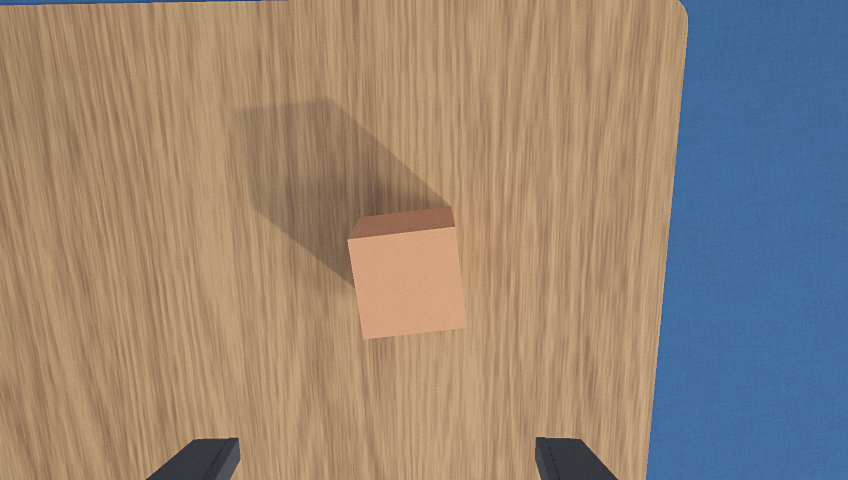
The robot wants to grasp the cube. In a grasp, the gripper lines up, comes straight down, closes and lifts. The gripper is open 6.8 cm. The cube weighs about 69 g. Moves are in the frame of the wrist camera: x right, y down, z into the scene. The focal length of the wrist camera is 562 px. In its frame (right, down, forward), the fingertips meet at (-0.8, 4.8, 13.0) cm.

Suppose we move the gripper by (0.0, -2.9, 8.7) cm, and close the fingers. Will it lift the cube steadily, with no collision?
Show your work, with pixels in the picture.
Open fingertips: (314, 289) and (490, 289)
Their height above the table: 5.0 cm
Way in: clear.
Between the pads: nothing. They close 0.8 cm short of it.
Answer: No
